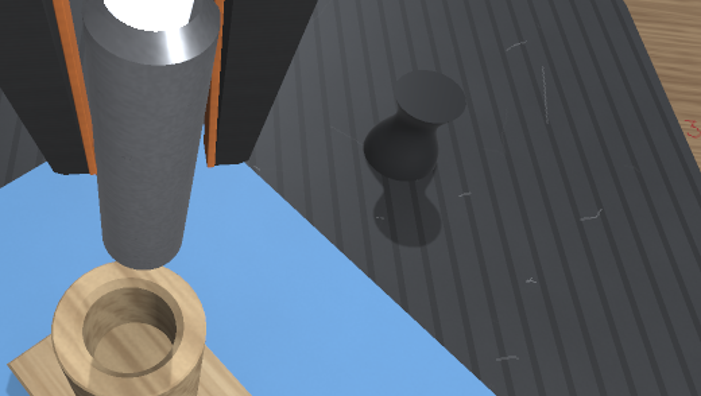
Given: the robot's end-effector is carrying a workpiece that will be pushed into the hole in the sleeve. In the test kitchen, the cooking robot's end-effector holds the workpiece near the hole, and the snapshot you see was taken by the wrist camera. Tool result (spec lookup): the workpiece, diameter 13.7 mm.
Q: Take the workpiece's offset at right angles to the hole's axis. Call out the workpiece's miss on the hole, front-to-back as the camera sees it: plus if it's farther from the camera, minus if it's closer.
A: +12 mm
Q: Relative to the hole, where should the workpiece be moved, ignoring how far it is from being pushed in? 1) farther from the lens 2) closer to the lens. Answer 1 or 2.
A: 2
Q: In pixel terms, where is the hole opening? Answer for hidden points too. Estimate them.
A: [129, 325]
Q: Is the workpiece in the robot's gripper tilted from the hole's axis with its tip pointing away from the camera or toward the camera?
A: Away
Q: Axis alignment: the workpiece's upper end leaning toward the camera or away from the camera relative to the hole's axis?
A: Toward
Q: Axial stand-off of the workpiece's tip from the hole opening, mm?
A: 8 mm
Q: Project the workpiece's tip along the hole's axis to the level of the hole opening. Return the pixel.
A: [144, 263]
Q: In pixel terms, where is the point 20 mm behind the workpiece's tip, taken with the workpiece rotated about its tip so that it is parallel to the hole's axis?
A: [136, 161]
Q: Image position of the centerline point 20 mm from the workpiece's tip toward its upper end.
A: [145, 168]
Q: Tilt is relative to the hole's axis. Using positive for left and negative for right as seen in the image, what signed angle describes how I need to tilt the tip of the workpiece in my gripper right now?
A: -3°
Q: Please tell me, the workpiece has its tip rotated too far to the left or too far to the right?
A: Too far to the left.
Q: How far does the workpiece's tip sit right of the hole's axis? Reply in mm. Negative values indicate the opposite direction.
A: 4
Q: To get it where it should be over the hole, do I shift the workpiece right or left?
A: left
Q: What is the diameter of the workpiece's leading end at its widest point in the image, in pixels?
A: 56
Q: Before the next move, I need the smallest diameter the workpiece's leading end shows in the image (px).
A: 48
